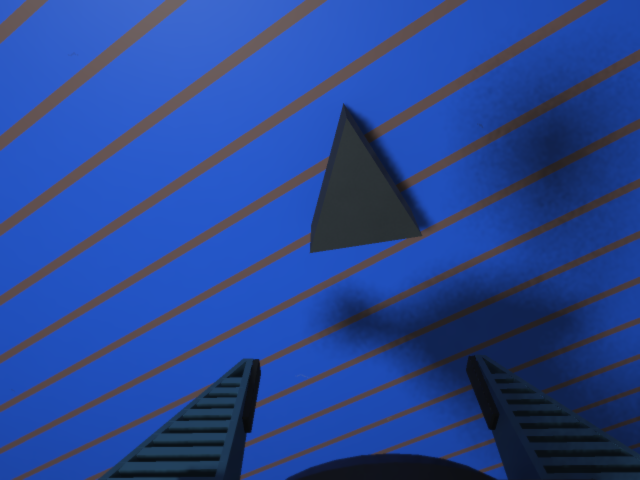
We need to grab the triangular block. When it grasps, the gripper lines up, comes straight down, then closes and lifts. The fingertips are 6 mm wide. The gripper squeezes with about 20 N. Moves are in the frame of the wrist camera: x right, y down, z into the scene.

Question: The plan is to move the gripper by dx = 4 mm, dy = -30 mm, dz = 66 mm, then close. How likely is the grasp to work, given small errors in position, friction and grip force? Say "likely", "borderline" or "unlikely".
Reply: unlikely

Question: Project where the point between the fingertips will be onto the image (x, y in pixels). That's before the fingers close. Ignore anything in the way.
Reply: [356, 257]

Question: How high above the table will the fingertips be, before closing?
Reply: 17 mm
